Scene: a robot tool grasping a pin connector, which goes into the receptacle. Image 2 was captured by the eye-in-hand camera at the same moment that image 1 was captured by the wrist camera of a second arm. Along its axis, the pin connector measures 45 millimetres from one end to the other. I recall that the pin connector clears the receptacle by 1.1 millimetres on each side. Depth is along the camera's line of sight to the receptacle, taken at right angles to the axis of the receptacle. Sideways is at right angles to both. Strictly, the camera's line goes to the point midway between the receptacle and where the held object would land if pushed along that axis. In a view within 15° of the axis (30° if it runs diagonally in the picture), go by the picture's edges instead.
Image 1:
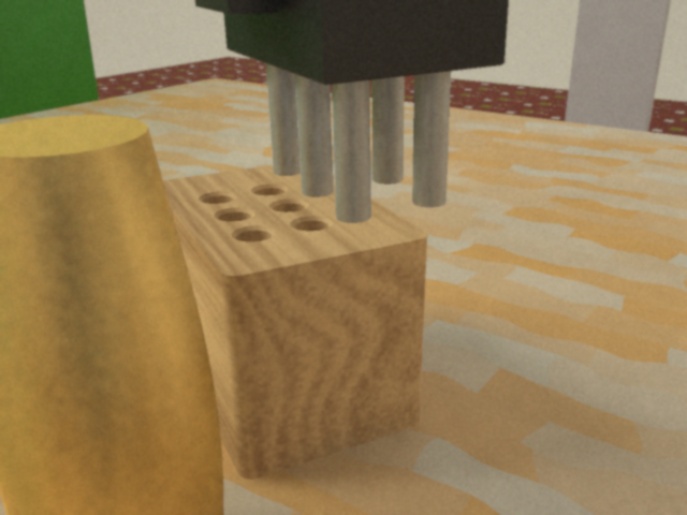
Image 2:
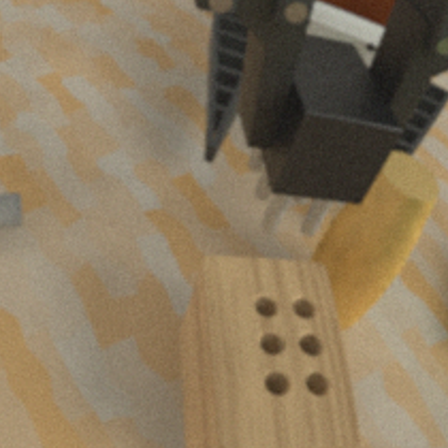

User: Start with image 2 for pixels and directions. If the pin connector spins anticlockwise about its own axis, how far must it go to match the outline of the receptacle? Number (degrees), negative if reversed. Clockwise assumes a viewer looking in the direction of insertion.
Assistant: 0
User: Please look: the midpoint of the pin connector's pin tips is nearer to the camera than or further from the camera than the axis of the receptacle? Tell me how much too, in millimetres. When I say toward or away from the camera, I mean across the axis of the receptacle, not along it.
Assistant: Further, 33 mm
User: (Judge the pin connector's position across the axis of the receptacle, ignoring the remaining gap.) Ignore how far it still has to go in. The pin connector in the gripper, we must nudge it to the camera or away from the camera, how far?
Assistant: To the camera, 33 mm.
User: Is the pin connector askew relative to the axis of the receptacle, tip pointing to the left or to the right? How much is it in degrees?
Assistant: Left, 1°
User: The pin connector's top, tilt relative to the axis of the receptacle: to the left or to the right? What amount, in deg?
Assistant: Right, 1°
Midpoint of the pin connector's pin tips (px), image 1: (353, 185)
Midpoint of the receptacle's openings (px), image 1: (262, 209)
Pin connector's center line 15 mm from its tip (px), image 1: (351, 86)
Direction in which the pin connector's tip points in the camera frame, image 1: [0.03, 0.91, 0.41]
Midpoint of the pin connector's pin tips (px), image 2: (280, 197)
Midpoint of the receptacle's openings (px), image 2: (291, 343)
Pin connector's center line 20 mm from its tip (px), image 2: (302, 147)
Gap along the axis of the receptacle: 16 mm
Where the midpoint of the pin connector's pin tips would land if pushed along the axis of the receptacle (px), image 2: (265, 231)
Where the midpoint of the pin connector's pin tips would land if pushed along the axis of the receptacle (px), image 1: (353, 282)
